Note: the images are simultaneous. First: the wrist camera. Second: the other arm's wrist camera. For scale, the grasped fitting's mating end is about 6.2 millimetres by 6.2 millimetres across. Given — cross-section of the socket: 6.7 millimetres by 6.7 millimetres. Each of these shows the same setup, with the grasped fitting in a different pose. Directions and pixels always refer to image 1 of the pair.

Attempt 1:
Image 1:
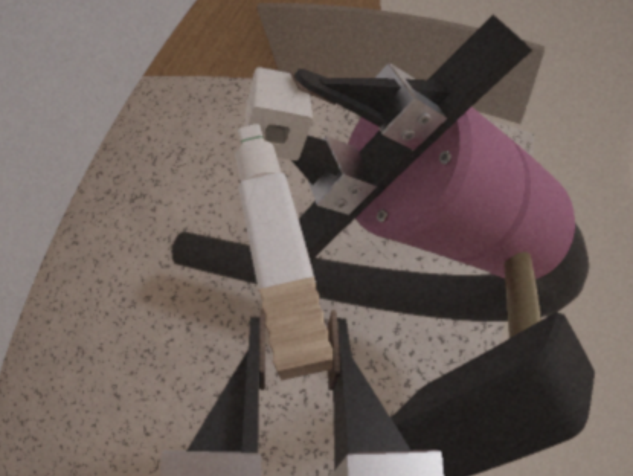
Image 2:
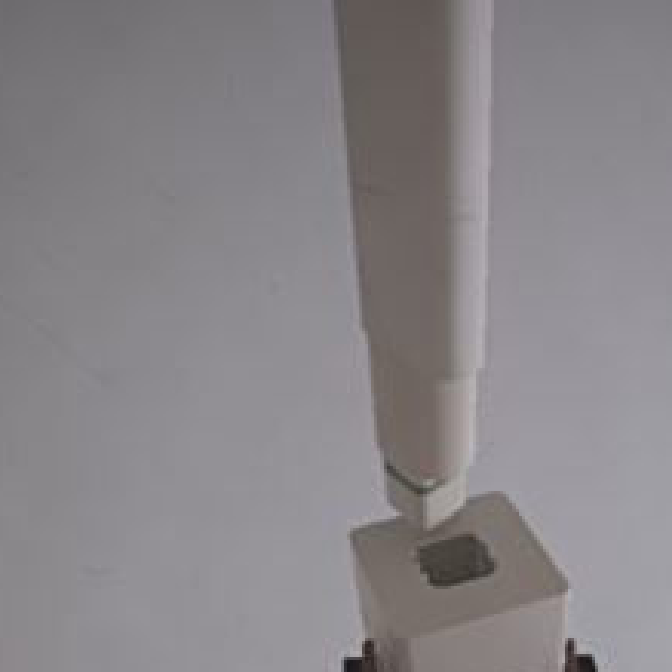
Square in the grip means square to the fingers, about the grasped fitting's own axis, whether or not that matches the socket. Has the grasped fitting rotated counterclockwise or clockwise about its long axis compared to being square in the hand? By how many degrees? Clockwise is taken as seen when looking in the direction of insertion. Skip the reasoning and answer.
Counterclockwise, 10°

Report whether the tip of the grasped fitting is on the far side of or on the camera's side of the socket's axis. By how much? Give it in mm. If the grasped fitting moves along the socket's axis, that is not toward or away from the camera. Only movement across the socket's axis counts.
Camera's side, 1 mm

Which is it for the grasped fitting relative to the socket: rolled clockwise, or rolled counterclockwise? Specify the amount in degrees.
Counterclockwise, 22°

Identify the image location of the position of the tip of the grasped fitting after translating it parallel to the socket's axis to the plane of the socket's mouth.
(250, 130)

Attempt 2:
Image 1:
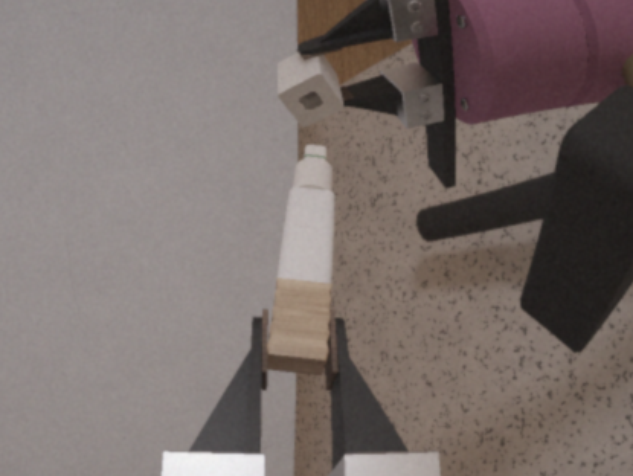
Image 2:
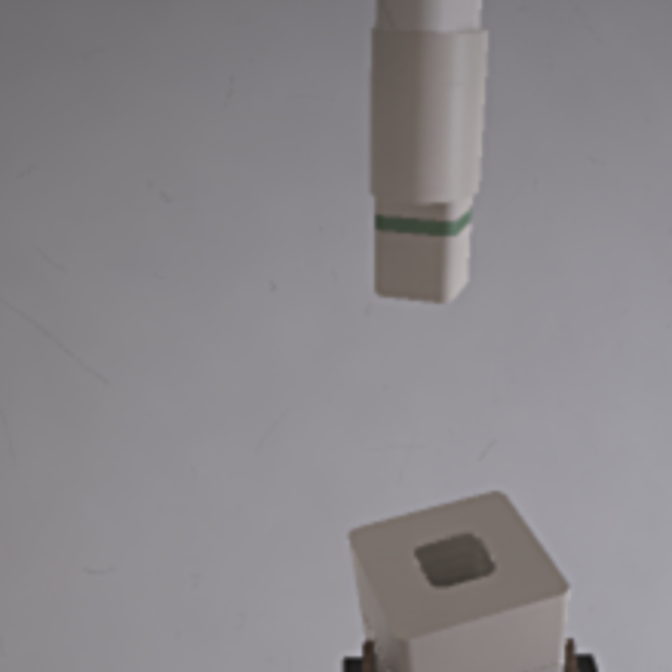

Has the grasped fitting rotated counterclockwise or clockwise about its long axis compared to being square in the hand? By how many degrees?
0°

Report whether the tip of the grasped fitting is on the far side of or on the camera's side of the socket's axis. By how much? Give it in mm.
Far side, 1 mm

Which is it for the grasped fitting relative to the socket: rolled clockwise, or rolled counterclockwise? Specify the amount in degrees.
Clockwise, 35°

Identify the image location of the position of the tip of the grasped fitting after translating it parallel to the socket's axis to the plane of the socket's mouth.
(310, 104)
